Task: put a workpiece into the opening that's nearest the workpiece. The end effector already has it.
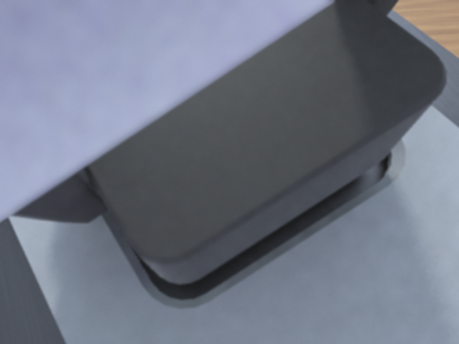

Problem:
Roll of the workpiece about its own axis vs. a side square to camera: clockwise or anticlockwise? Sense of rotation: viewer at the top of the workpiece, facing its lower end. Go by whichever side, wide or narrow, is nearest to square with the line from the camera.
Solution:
Anticlockwise
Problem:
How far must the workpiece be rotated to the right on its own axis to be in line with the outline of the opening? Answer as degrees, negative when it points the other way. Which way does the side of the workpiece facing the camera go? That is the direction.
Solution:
0
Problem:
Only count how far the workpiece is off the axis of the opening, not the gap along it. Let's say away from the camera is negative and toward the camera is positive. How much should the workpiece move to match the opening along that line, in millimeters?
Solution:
+1.3 mm
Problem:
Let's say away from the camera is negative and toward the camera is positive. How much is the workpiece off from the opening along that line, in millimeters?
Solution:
-1.3 mm
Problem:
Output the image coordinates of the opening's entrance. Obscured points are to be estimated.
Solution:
[210, 136]
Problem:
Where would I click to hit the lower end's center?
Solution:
[210, 128]
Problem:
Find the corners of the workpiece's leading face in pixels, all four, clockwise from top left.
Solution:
[63, 113], [238, 1], [396, 147], [173, 291]
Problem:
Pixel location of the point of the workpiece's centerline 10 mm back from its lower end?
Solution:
[208, 102]
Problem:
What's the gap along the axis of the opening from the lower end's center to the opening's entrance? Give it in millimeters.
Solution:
1.2 mm
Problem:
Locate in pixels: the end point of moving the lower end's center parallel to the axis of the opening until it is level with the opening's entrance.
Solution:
[210, 131]
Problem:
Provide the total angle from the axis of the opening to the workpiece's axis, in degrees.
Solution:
0
